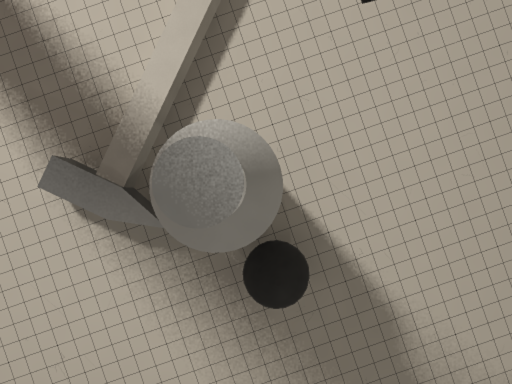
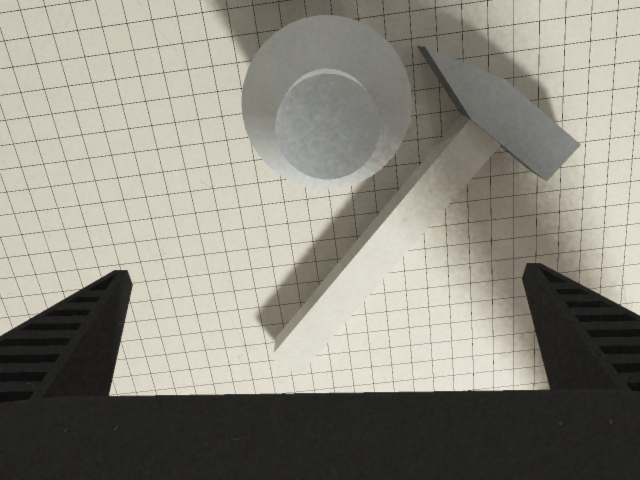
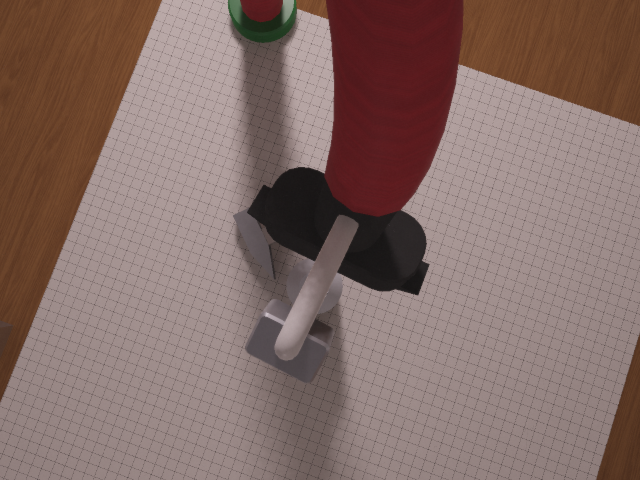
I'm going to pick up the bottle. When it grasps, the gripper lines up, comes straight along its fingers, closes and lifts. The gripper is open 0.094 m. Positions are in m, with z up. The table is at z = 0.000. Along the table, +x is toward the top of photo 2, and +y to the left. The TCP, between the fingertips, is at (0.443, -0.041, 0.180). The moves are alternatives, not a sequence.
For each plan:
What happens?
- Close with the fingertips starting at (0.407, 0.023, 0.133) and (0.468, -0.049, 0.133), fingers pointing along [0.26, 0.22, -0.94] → A finger hits the bottle on the way in.
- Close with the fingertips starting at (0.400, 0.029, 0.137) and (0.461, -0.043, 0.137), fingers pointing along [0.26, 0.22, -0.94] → A finger hits the bottle on the way in.
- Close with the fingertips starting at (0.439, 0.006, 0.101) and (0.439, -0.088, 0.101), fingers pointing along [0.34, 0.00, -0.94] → The fingers miss it, and close on air.
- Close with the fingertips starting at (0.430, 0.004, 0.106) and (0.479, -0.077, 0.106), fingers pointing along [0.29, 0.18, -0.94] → It slips out of the fingers as they lift.
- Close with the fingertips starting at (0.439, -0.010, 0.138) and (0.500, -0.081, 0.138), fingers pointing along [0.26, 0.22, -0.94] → It's held firmly, and lifts cleanly.
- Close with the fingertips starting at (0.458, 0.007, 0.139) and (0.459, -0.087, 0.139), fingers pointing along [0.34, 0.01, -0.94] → It slips out as the fingers close.
